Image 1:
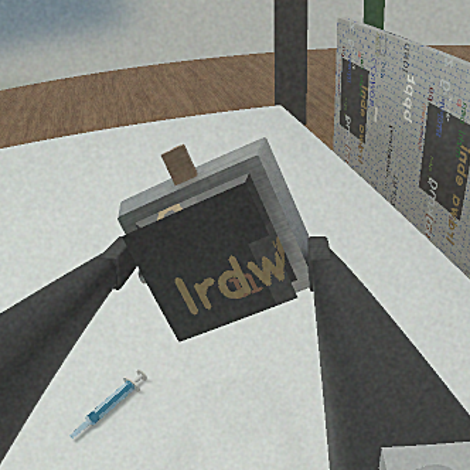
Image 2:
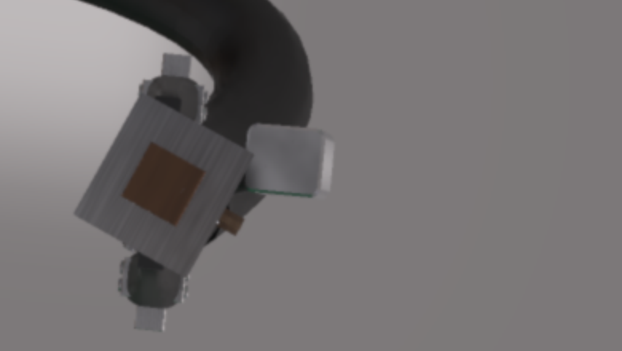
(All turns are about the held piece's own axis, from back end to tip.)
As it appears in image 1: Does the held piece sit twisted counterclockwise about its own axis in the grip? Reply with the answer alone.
yes
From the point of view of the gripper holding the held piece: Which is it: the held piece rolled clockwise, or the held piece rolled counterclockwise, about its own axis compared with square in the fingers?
counterclockwise
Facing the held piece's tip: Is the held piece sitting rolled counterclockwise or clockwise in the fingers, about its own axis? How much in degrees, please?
clockwise, 23°
